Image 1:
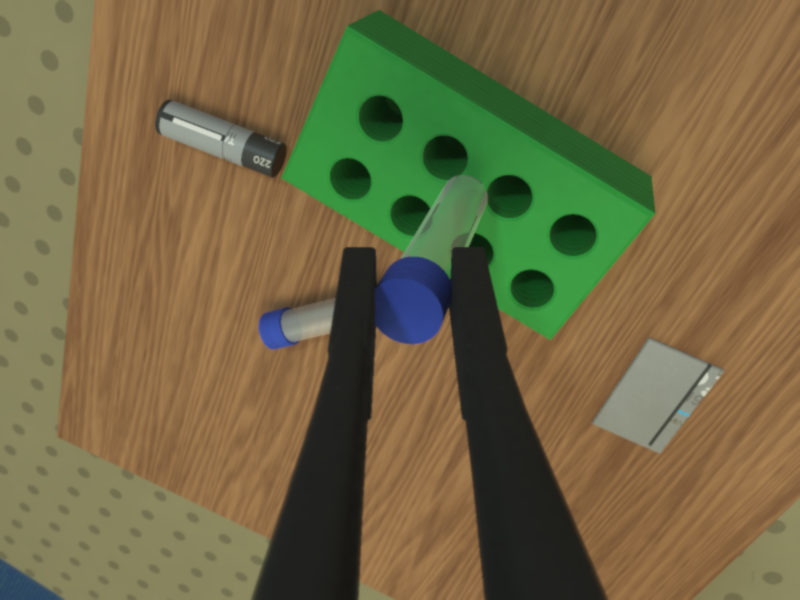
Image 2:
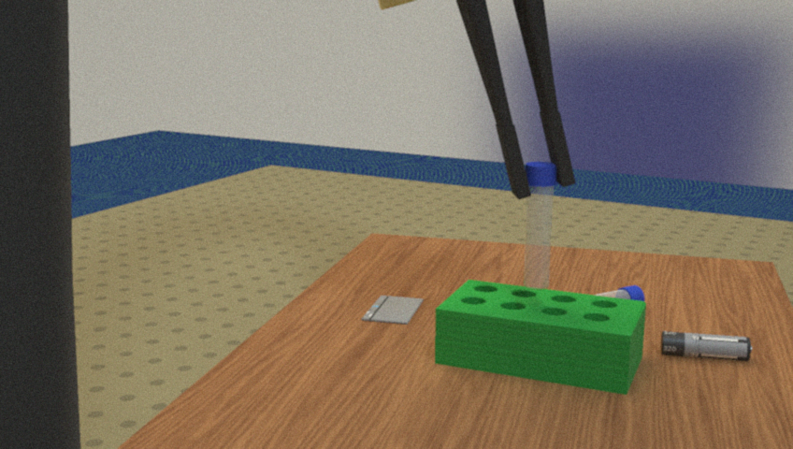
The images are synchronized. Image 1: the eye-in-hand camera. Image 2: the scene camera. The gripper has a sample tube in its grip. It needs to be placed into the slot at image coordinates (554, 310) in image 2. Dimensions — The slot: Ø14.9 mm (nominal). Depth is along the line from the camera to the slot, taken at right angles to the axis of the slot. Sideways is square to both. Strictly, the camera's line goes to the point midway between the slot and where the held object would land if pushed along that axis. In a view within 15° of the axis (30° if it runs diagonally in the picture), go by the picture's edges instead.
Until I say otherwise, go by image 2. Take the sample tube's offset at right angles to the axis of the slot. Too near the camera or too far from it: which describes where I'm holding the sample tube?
Too far from it.
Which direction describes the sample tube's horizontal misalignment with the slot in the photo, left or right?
Left
